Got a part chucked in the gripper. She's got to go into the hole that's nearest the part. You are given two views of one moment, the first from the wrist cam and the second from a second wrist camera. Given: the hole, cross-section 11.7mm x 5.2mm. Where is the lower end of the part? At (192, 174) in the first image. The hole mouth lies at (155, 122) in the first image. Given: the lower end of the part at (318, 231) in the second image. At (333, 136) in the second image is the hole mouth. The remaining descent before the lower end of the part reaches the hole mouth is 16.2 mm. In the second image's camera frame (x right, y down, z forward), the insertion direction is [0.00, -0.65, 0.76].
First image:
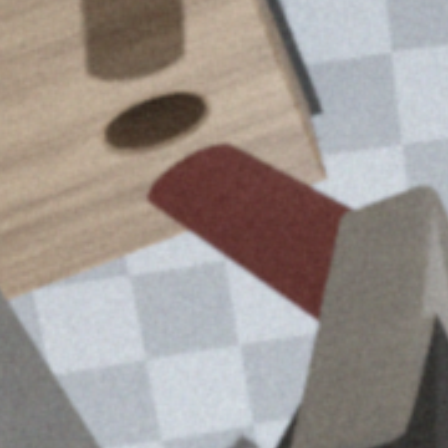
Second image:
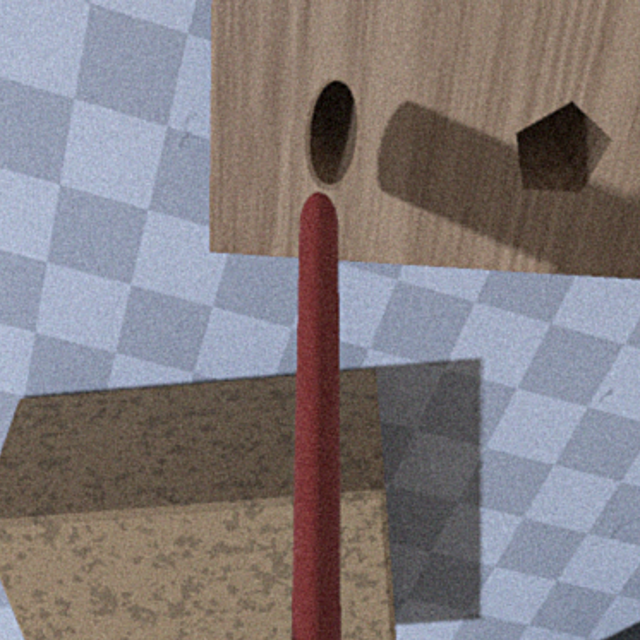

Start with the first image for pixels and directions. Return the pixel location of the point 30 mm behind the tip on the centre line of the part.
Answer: (306, 243)
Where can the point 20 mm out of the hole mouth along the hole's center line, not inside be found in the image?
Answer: (155, 187)
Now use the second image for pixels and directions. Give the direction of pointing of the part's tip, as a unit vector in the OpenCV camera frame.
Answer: [0.01, -0.87, 0.50]
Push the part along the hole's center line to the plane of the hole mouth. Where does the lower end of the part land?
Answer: (318, 164)
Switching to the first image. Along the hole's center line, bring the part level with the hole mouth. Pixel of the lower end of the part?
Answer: (189, 122)
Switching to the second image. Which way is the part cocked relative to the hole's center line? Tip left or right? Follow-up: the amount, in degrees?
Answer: right, 1°
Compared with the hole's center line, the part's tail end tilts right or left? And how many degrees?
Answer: left, 1°
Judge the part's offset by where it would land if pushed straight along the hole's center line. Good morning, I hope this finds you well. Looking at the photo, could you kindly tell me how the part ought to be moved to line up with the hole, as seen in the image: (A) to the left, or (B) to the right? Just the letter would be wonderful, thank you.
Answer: B
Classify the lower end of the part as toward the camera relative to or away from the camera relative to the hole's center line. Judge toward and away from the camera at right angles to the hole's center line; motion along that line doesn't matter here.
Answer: away
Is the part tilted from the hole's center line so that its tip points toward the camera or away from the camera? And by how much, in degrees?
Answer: toward, 19°
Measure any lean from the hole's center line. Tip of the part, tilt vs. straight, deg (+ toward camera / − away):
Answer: 19°
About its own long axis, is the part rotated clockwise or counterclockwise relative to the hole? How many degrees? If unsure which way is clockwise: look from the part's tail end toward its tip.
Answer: counterclockwise, 5°
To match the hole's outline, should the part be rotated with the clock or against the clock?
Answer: with
